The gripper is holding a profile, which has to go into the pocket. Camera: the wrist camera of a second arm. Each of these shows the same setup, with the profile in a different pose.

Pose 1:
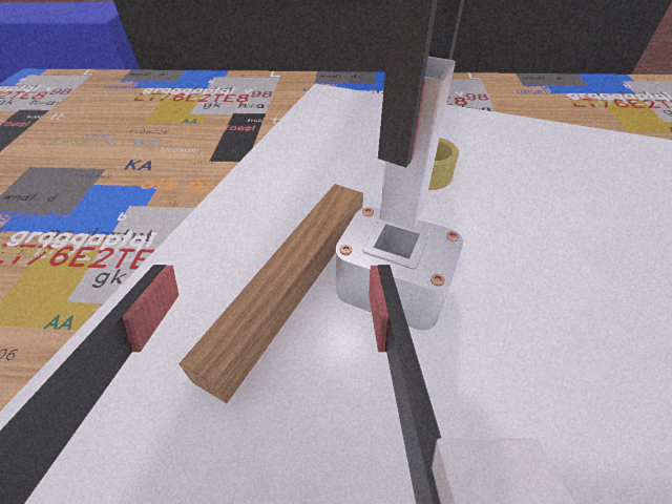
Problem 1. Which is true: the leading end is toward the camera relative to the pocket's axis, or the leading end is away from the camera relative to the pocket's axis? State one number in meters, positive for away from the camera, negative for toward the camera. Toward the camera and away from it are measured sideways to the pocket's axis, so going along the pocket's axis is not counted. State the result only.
-0.003
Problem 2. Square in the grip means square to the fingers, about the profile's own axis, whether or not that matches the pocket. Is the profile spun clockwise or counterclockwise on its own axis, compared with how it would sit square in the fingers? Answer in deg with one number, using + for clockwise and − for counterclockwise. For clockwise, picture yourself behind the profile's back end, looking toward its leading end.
-5

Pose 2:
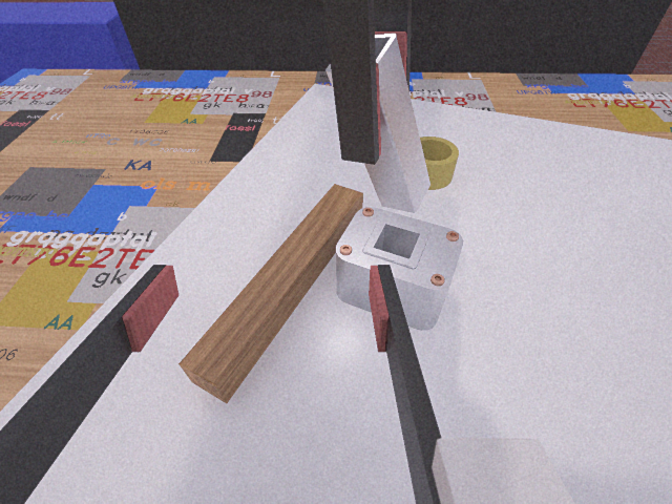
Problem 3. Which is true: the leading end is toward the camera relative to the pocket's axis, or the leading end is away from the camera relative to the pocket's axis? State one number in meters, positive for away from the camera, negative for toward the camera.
-0.005
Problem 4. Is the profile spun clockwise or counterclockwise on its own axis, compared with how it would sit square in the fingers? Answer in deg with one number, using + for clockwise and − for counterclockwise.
9
